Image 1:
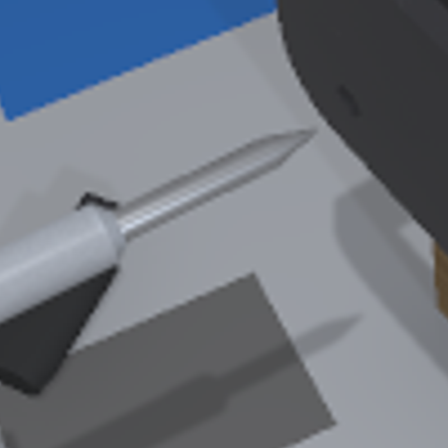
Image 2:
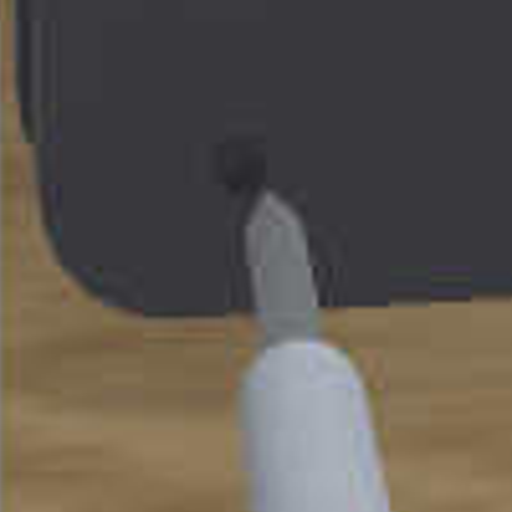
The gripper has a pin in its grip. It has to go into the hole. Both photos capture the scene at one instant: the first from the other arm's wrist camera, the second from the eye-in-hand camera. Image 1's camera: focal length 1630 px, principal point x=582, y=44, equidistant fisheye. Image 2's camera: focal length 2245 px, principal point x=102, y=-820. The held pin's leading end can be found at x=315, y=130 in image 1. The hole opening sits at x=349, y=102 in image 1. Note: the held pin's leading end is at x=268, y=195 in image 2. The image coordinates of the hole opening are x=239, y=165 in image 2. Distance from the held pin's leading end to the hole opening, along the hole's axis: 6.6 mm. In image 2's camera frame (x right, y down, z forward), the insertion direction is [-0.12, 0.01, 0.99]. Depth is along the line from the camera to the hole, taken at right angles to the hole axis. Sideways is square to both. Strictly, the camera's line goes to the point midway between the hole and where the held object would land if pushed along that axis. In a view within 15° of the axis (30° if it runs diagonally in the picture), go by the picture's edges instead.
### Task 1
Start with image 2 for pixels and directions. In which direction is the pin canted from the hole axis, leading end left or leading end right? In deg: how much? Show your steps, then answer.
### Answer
Leading end at x=268, y=195
30 mm back along its center line: x=299, y=387
If it were straight, that would be at x=351, y=381
The difference has a component of 49.7 px left
At about 14.3 px/mm, that's 49.7 / 14.3 = 3.5 mm
Its tail end leans asin(3.5 / 30) = 7° that way, so its leading end points right
Final answer: 7° right
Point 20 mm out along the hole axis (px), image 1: x=229, y=175
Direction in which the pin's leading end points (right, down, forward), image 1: [0.83, -0.41, 0.37]
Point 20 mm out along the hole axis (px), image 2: x=286, y=275
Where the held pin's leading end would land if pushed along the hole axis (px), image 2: x=253, y=161
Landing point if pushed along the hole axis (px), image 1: x=354, y=106
